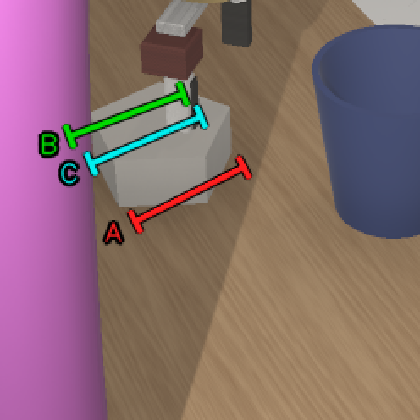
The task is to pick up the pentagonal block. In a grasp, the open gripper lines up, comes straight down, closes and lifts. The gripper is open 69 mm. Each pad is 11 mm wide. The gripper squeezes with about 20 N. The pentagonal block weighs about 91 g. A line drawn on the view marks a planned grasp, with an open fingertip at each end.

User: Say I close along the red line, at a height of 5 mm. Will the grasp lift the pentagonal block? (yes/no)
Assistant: no
